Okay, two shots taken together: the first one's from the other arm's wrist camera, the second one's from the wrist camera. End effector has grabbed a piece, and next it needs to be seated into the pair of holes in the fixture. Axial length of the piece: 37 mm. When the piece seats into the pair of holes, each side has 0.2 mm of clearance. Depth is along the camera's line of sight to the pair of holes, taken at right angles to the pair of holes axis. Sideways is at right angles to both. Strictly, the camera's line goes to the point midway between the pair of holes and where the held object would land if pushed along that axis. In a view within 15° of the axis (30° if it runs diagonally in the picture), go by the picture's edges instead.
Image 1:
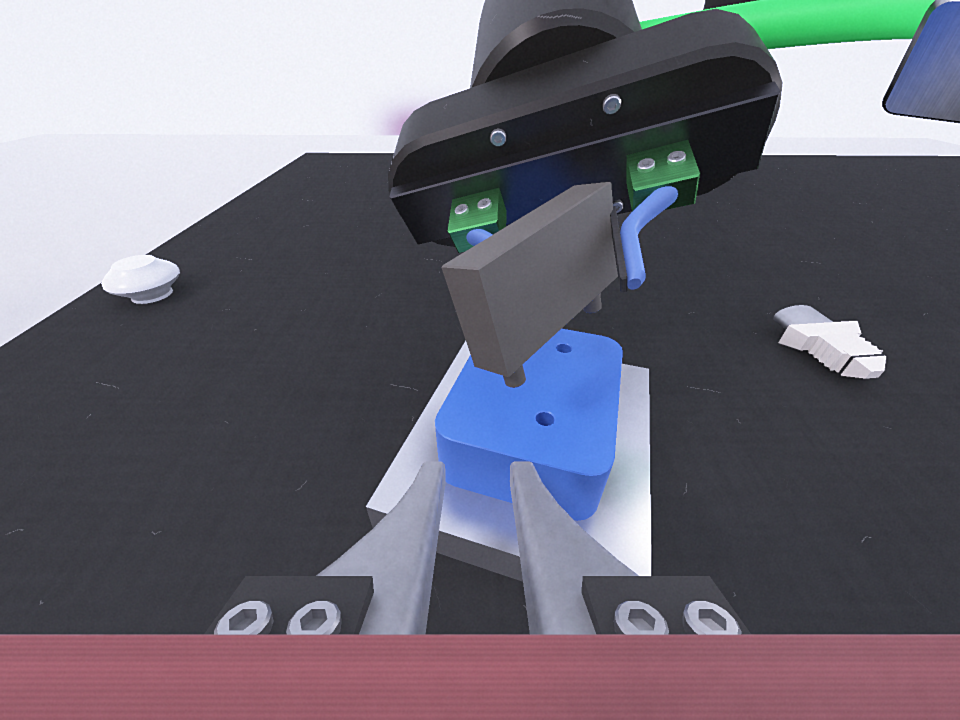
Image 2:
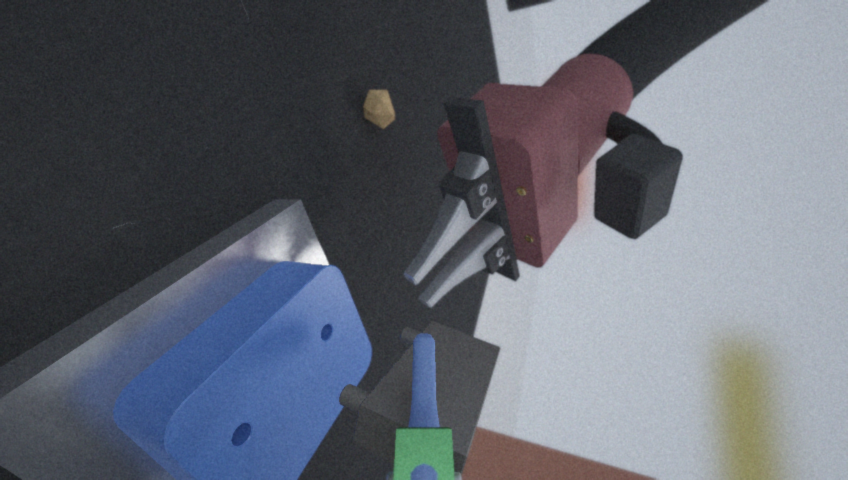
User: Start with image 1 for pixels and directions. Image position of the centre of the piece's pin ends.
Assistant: [557, 342]
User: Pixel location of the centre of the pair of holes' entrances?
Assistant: [555, 379]
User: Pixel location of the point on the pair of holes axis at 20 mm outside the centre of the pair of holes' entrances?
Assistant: [562, 335]
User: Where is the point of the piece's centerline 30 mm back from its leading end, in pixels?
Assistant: [539, 247]
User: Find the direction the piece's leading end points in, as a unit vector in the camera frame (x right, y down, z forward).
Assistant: [0.26, 0.80, 0.54]
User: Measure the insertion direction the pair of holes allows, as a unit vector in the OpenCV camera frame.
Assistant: [0.00, 0.77, 0.64]
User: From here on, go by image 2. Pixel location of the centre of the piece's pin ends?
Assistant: [377, 358]
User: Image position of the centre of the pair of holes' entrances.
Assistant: [290, 376]
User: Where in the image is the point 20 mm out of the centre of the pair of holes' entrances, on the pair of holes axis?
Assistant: [336, 390]
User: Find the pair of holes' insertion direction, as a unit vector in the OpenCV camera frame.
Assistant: [-0.90, -0.04, 0.44]
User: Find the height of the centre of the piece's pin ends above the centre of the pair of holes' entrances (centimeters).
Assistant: 2.7 cm
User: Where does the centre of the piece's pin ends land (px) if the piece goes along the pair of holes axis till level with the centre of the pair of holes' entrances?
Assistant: [318, 344]
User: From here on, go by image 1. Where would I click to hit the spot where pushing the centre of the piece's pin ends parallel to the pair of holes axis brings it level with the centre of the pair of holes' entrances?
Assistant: [547, 406]
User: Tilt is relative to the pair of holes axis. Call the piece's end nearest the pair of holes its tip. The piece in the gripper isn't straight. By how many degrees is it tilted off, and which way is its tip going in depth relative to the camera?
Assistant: 1.6°, tip toward the camera
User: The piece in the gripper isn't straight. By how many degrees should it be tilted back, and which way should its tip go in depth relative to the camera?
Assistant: 1.6°, tip away from the camera
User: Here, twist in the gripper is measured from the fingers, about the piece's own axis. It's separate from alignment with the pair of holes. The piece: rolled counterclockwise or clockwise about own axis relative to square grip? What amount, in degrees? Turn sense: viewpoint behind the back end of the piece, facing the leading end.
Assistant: clockwise, 31.7 degrees
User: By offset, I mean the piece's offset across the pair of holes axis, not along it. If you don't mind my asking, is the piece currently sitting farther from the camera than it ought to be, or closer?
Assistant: closer
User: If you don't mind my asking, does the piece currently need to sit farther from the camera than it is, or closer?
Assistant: farther
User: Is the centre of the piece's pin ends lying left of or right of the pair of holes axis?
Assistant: left
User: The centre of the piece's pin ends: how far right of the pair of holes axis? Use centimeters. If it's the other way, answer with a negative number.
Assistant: -0.1
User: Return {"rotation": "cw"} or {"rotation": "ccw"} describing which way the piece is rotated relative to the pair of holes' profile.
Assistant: {"rotation": "cw"}
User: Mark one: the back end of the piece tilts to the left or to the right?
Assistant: left
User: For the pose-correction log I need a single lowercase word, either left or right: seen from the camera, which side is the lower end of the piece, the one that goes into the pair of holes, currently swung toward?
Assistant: right
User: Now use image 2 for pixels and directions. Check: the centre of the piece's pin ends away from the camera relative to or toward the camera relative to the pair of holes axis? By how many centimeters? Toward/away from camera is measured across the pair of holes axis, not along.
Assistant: away, 0.8 cm
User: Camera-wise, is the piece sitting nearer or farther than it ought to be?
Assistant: farther
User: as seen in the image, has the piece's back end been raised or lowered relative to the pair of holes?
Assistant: it's been lowered.
